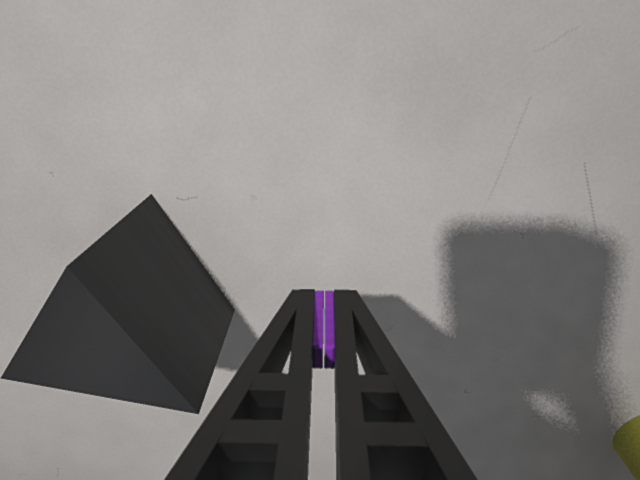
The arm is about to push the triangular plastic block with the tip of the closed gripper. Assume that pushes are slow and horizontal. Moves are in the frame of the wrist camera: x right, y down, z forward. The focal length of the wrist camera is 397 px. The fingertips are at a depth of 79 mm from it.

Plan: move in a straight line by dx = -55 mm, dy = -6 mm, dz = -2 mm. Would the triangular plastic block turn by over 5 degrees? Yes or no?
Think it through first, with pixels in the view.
The push goes from (324, 299) to (39, 271).
In the view, it goes mostly left.
The center of mass is at (132, 303). Projected to the push's height, it's at (105, 339).
The push's line passes above the center of mass.
Pushing left, above the center of mass, turns it counterclockwise.
Answer: Yes
